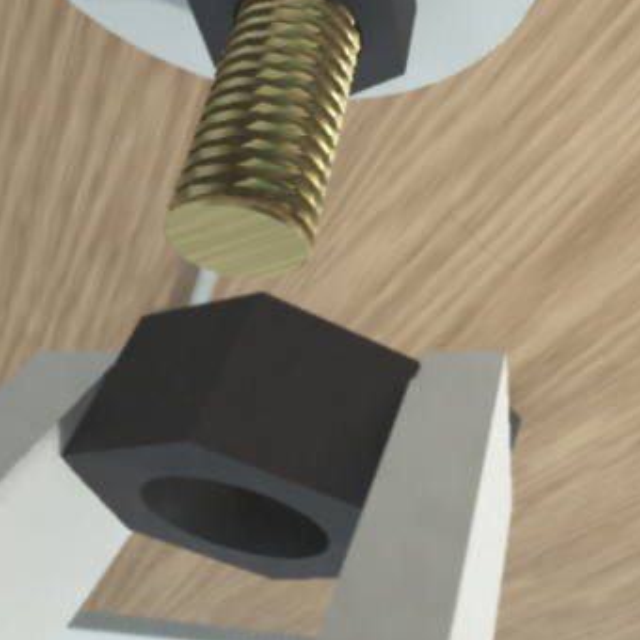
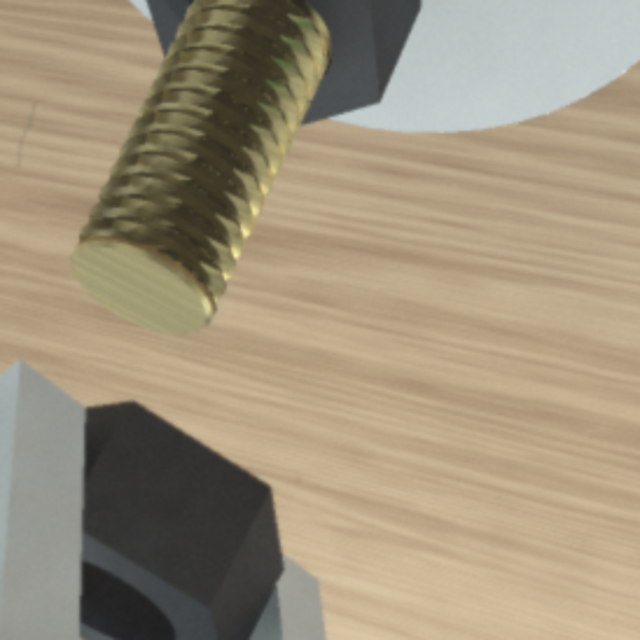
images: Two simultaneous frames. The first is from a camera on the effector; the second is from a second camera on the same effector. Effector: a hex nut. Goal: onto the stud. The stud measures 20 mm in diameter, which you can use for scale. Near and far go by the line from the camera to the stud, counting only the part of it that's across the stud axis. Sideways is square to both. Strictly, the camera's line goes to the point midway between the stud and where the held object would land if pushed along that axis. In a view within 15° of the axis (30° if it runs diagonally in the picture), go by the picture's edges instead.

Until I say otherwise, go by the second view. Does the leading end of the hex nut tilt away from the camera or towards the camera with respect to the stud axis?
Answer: Away
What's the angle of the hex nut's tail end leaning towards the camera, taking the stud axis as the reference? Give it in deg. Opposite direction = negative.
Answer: 9
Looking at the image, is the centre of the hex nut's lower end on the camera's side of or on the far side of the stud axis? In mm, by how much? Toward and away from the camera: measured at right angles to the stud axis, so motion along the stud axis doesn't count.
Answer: Far side, 4.2 mm
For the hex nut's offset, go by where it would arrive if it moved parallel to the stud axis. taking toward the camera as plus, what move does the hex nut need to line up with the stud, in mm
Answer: +4.2 mm
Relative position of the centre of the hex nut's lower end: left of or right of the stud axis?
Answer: Right
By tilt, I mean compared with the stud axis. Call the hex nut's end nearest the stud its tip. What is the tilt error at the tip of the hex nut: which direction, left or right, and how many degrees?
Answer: Right, 5°
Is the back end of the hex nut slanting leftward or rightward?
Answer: It slants leftward.
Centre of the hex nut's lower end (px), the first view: [296, 378]
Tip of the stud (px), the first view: [237, 244]
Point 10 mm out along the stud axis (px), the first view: [218, 309]
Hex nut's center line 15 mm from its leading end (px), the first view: [243, 501]
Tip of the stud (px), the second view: [139, 292]
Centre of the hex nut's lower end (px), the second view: [161, 490]
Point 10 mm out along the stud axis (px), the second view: [107, 360]
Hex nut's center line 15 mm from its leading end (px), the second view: [107, 588]
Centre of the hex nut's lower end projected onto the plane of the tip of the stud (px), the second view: [224, 349]
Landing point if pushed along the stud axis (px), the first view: [328, 230]
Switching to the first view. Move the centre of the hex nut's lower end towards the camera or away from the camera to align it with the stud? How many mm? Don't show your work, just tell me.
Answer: Away, 8.0 mm
